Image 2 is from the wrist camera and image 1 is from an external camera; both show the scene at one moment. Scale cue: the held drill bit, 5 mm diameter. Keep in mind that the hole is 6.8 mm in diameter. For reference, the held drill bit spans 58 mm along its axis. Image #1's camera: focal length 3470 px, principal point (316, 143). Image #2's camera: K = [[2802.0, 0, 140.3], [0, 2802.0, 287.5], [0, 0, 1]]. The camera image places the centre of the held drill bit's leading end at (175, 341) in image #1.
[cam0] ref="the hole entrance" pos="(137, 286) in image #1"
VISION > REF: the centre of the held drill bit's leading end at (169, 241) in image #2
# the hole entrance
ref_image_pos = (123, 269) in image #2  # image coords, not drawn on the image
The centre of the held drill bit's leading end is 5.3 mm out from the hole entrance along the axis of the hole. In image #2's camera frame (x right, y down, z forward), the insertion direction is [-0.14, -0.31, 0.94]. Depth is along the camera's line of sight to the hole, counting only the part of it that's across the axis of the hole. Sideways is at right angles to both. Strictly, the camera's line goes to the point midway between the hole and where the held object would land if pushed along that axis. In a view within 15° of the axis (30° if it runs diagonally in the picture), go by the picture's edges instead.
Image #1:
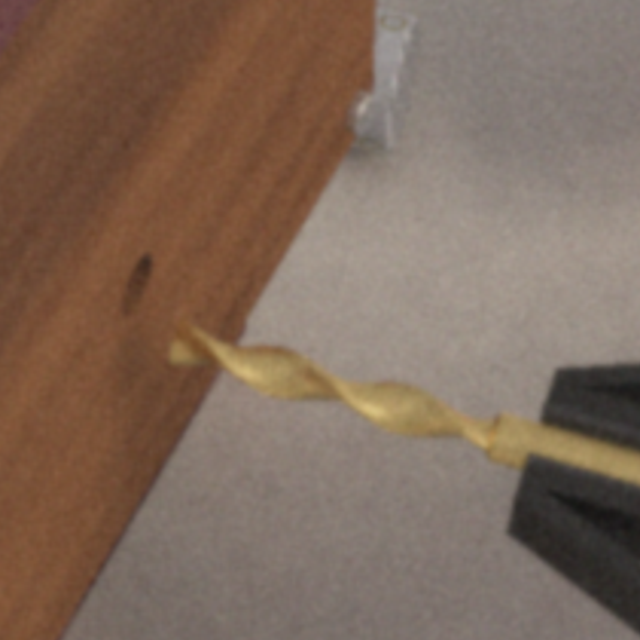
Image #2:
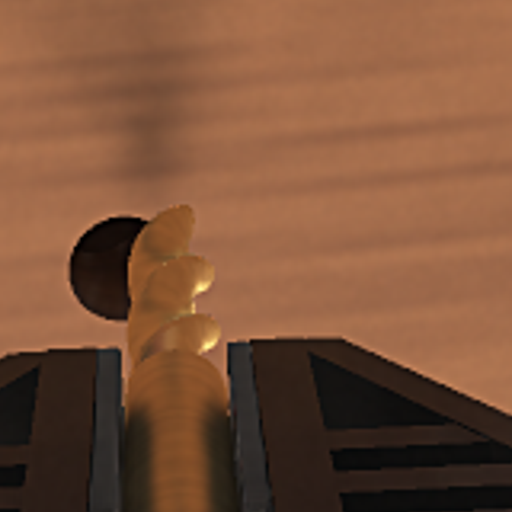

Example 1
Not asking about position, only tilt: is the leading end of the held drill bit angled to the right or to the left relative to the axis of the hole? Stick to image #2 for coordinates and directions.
Right

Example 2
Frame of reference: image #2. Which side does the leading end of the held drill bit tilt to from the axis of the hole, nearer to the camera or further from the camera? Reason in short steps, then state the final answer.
Leading end at (169, 241)
30 mm back along its center line: (175, 384)
If it were straight, that would be at (261, 416)
The difference has a component of 63.5 px nearer to the camera
At about 18.66 px/mm, that's 63.5 / 18.66 = 3.4 mm
Its rear end leans asin(3.4 / 30) = 7° that way, so its leading end points further from the camera
So: Further

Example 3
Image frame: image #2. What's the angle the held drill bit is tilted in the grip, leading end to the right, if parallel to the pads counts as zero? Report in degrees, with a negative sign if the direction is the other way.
0

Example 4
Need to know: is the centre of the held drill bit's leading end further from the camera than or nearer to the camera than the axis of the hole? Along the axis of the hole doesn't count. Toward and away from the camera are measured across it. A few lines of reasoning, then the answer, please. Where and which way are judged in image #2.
Image #2: leading end at (169, 241), hole at (123, 269)
Image #1: leading end at (175, 341), hole at (137, 286)
Let g be the gap along the axis, d the offset away from image #2's camera, and s the offset to the right in image #2
s ≈ 3.3 mm
In image #2 it looks -0.3 mm out along the axis: 0.33 g + 0.94 d - 0.03 s = -0.3
In image #1 it looks 5.4 mm out along the axis: 0.95 g - 0.29 d - 0.07 s = 5.4
Solving: g = 5.3 mm, d = -2.1 mm
So: Nearer

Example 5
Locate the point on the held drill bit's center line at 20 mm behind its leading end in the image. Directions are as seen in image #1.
(372, 400)

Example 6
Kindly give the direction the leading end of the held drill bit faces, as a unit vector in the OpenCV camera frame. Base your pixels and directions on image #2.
[0.00, -0.25, 0.97]

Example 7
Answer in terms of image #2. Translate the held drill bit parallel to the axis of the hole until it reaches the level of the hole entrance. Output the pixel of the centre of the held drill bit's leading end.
(156, 216)

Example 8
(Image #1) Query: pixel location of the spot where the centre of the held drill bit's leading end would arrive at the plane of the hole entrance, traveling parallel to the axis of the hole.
(127, 322)

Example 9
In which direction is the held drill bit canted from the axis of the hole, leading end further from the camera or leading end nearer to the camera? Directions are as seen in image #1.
Nearer

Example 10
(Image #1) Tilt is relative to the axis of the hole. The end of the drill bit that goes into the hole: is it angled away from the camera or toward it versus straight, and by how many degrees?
Toward the camera, 8°
